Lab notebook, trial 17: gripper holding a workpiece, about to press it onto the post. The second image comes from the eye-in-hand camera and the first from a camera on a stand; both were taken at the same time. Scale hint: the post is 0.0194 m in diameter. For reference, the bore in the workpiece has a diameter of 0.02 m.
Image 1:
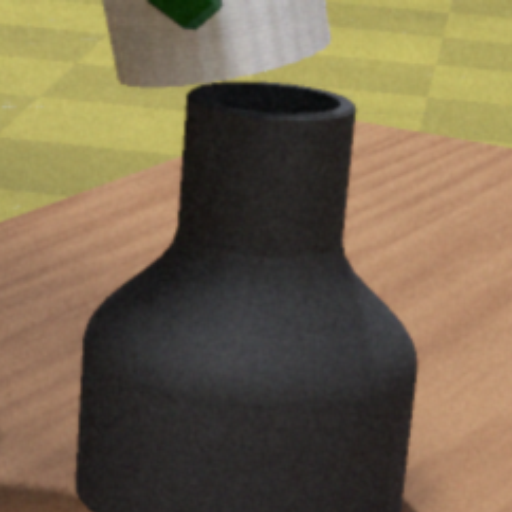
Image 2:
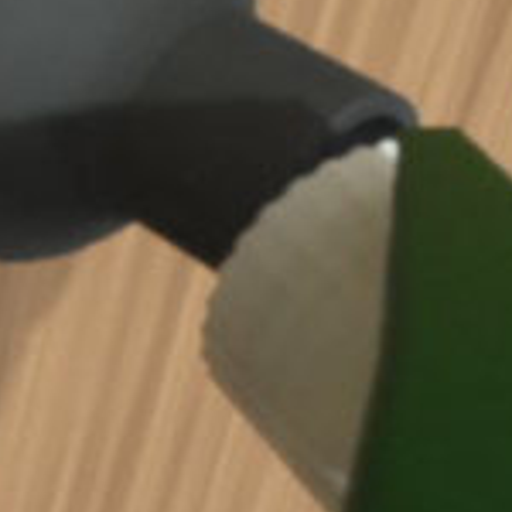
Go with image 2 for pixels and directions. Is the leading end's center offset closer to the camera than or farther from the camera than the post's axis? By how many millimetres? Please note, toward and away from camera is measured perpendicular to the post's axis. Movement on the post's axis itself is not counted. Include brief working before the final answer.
Image 2: leading end at [336, 278], post at [345, 208]
Image 1: leading end at [223, 59], post at [271, 98]
Let g be the gap along the axis, d the offset away from image 2's camera, and s the offset downward in image 2
s ≈ 4.9 mm
In image 2 it looks 2.1 mm out along the axis: 0.88 g + 0.47 d - 0.01 s = 2.1
In image 1 it looks 3.9 mm out along the axis: 0.98 g - 0.16 d - 0.12 s = 3.9
Solving: g = 4.1 mm, d = -3.1 mm
So: 3.1 mm closer
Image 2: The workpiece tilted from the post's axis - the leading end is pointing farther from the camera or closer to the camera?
Farther
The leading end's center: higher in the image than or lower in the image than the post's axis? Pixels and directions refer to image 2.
Lower
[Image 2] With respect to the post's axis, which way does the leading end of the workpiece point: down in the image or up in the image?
Up
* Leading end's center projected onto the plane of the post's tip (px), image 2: [296, 253]
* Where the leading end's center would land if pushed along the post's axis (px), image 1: [221, 95]
